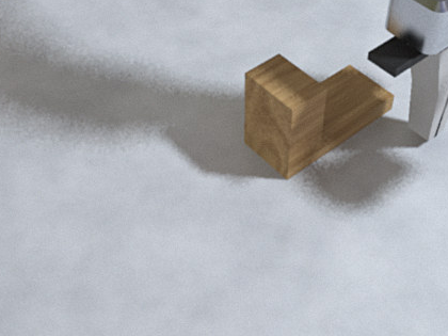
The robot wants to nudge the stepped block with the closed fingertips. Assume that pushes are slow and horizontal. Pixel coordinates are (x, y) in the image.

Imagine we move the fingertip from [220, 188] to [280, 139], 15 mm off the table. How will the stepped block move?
It slides along with almost no turn.
